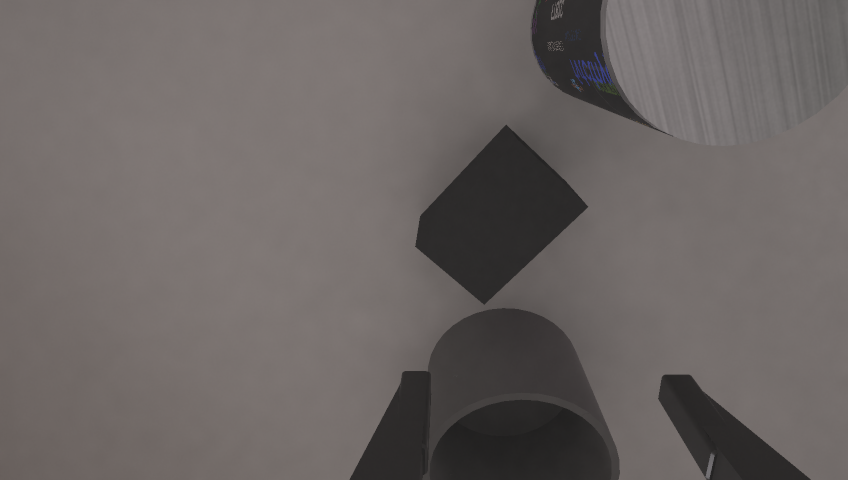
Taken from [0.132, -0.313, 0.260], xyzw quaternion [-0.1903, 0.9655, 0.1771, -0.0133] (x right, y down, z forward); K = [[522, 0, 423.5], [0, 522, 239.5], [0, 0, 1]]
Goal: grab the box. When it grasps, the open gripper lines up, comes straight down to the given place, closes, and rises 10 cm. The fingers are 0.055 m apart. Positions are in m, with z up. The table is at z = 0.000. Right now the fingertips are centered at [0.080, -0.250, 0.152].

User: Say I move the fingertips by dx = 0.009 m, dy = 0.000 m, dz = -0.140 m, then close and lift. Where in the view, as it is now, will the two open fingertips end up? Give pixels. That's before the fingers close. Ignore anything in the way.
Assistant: [422, 206] and [534, 206]

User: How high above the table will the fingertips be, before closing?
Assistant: 0.012 m

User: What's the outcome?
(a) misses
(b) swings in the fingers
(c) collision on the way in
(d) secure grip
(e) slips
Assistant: c

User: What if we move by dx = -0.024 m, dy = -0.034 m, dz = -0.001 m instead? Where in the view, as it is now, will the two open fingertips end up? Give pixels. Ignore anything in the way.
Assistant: [584, 303] and [832, 305]

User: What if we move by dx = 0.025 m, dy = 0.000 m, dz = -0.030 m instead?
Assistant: [354, 293] and [542, 294]
